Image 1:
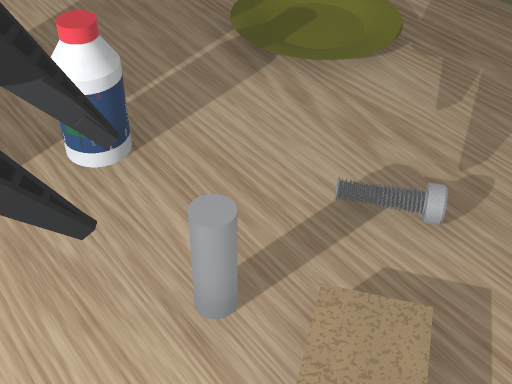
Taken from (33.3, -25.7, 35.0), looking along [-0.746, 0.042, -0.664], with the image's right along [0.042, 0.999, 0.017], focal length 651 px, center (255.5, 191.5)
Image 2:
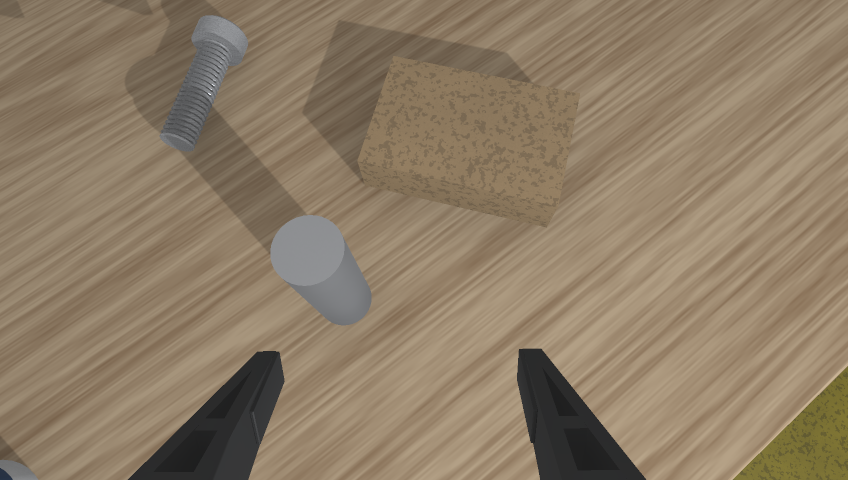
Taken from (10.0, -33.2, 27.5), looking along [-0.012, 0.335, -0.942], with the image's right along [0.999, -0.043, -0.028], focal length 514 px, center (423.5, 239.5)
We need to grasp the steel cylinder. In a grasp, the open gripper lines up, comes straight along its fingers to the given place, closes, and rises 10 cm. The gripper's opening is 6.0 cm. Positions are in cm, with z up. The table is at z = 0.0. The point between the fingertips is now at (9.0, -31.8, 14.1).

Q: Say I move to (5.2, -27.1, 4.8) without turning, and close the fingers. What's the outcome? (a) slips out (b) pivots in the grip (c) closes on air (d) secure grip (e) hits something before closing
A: d

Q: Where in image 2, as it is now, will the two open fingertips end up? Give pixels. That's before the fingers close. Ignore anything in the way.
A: (263, 285) and (393, 283)
